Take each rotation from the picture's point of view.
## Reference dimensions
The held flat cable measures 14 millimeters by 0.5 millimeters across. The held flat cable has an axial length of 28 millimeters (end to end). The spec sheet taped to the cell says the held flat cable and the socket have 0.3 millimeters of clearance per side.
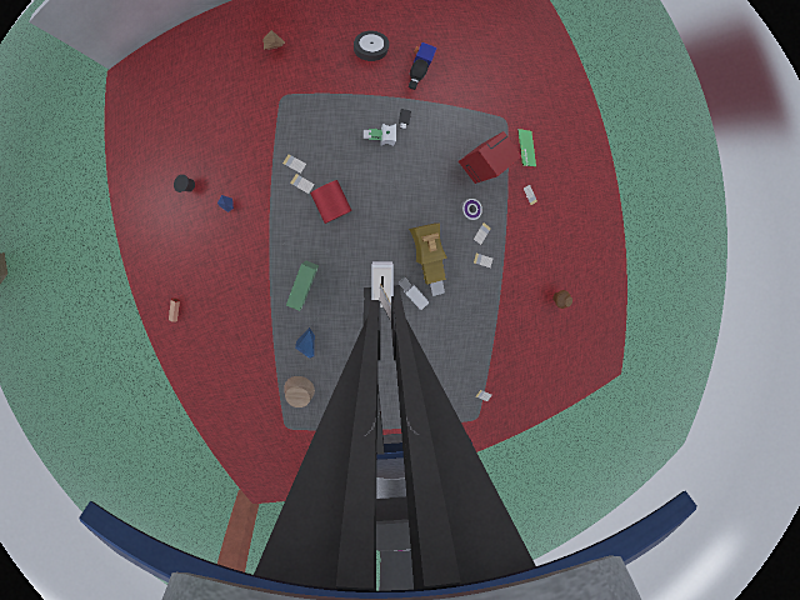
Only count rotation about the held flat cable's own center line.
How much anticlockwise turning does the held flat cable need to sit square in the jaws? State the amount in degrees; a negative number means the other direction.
-27

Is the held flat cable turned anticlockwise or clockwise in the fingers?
Anticlockwise
